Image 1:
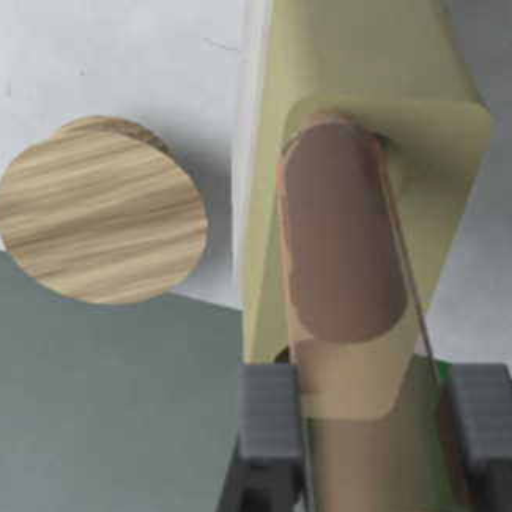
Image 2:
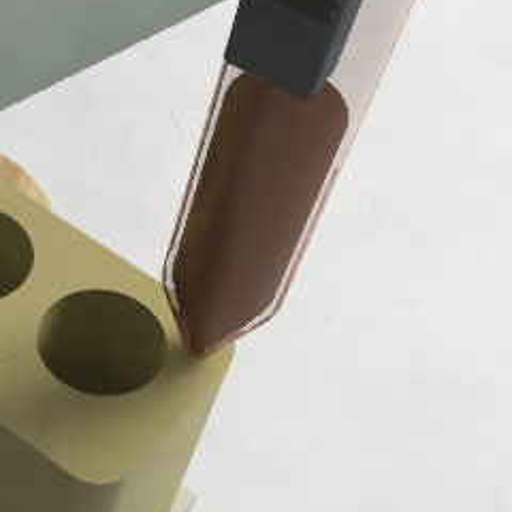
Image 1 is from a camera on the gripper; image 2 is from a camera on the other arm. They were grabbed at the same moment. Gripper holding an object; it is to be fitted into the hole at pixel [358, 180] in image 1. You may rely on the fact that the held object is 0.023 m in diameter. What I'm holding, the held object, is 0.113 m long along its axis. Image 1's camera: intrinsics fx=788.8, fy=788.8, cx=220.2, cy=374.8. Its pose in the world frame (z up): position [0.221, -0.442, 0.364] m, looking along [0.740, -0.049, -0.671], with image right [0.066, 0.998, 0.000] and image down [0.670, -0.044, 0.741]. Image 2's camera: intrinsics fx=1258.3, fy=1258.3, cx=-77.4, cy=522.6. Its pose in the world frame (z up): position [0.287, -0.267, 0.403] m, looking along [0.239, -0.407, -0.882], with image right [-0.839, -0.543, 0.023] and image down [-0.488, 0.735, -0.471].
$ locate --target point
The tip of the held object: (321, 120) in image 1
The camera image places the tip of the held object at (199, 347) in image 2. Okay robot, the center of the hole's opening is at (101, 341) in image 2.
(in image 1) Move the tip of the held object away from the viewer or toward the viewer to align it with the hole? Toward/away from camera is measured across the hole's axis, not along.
Away
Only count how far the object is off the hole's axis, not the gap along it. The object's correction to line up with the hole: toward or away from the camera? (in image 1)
Away
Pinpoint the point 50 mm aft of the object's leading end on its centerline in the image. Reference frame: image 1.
(344, 259)
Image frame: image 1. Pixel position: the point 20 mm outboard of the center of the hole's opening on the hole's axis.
(368, 230)
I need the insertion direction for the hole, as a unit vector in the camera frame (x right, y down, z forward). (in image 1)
[0.00, -0.74, 0.67]
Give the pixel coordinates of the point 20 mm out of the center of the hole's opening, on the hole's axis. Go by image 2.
(117, 277)
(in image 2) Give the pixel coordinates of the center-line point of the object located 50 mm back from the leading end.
(264, 167)
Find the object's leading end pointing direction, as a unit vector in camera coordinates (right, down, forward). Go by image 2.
[-0.02, 0.47, 0.88]
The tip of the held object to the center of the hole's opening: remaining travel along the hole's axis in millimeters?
0.2 mm
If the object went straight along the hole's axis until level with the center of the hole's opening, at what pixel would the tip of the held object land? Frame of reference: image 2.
(199, 348)
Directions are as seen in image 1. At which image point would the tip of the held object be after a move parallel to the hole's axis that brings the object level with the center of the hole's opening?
(321, 119)
